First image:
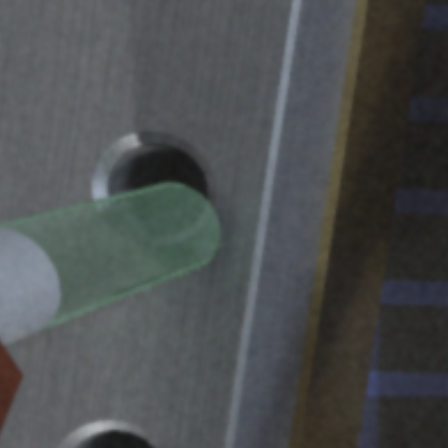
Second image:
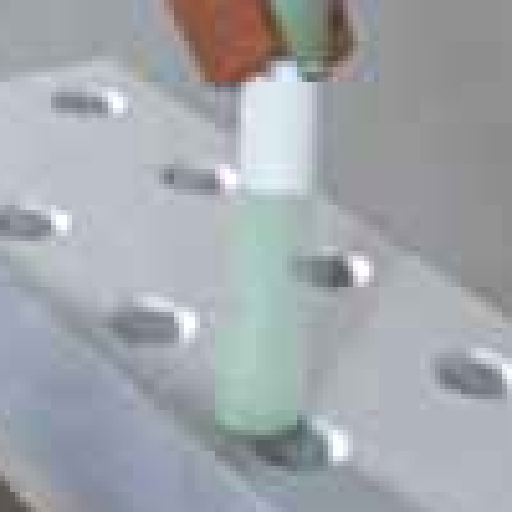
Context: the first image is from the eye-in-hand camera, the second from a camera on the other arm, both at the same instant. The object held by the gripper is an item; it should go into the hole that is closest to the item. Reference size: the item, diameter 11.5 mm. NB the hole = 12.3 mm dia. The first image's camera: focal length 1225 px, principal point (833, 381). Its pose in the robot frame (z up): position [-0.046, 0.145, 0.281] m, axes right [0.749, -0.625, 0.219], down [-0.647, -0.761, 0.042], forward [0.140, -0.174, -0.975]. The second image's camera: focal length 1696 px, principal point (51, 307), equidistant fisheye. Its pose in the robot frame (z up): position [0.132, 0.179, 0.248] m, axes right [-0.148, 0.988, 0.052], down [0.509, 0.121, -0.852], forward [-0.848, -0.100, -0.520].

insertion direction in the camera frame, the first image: [-0.22, -0.04, 0.97]
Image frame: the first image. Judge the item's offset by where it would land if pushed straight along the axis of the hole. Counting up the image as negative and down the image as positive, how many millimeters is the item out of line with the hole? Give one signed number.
+3.7 mm
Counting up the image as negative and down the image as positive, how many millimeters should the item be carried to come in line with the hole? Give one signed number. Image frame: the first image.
-3.7 mm
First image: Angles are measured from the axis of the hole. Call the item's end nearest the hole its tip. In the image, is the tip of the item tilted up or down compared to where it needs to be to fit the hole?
up
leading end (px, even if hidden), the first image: (179, 226)
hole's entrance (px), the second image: (296, 441)
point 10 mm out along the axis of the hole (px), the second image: (305, 385)
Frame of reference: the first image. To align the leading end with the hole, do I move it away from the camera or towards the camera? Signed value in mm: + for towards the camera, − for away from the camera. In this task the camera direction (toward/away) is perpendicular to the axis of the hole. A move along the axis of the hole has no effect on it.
-4.7
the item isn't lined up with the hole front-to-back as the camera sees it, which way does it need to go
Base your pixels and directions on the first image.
back, away from the camera
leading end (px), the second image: (258, 424)
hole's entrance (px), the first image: (154, 188)
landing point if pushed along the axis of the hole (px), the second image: (256, 434)
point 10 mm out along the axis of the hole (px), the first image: (128, 179)
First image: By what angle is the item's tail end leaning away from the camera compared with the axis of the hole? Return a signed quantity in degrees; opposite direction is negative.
8
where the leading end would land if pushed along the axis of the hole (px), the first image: (183, 227)
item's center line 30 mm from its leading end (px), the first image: (35, 272)
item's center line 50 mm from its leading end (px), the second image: (283, 84)
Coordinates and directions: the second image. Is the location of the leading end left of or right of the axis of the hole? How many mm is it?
left, 6.0 mm
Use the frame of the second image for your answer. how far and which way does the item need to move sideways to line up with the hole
6.0 mm right
